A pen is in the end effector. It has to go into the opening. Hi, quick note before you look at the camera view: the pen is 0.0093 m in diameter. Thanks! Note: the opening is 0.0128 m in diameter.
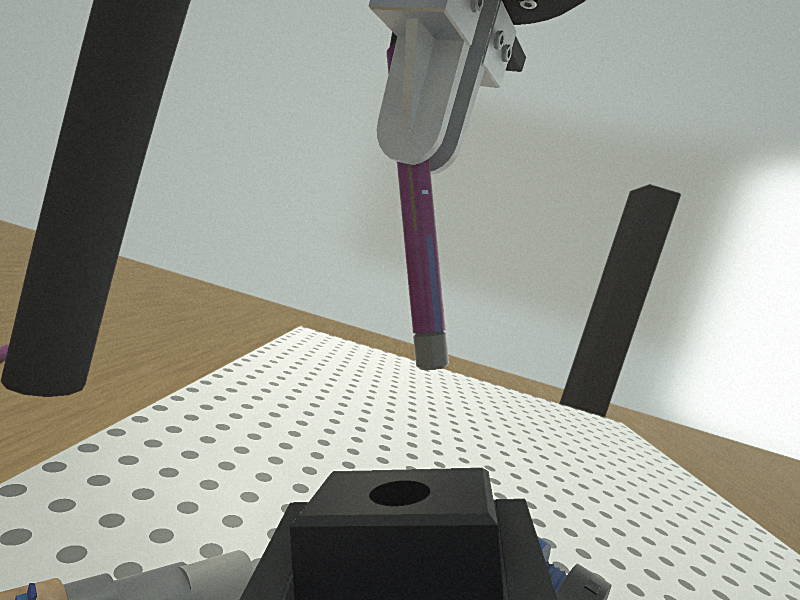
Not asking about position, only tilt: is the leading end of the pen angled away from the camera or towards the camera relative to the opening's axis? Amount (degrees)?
away, 1°
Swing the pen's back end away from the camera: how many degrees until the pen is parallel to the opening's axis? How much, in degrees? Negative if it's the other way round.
1
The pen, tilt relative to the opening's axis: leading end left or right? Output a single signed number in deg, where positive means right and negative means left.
1
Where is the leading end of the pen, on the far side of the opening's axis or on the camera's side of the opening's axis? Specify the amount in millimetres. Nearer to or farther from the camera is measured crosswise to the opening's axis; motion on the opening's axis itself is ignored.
far side, 32.1 mm
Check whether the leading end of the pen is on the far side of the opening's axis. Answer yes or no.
yes
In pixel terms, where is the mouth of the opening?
(399,492)
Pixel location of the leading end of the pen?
(432,368)
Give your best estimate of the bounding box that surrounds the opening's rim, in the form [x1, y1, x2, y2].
[369, 480, 430, 506]
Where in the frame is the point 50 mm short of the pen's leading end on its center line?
(415,190)
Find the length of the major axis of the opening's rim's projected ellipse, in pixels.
62 px
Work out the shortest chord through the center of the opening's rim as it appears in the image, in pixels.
25 px
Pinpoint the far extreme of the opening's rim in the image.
(400,480)
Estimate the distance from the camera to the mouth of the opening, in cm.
10.1 cm
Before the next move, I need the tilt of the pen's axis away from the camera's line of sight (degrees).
81°
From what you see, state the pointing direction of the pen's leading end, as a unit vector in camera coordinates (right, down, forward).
[0.09, 1.00, -0.01]
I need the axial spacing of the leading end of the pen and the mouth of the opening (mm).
20.8 mm
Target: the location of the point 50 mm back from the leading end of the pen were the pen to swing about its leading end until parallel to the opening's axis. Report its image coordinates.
(419,191)
